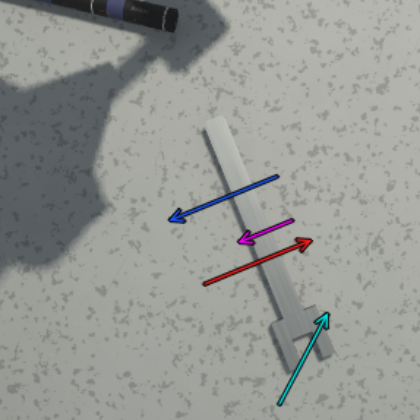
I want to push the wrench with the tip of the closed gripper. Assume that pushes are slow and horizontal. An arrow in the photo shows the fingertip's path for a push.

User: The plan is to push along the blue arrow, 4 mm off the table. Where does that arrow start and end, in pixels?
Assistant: From [277, 176] to [170, 220]

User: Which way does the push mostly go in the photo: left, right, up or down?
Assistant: left

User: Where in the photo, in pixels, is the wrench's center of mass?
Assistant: [267, 250]

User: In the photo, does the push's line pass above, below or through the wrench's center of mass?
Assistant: Above it

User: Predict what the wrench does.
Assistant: It slides, and turns counterclockwise by about 40° (seen from above).
